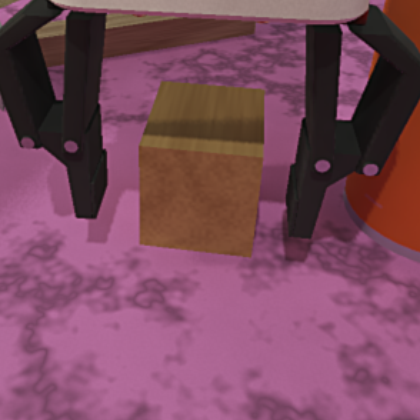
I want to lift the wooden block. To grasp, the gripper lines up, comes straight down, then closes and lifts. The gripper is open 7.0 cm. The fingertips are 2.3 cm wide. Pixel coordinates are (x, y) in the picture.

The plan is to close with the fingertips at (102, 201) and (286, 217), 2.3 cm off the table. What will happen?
It's held firmly, and lifts cleanly.
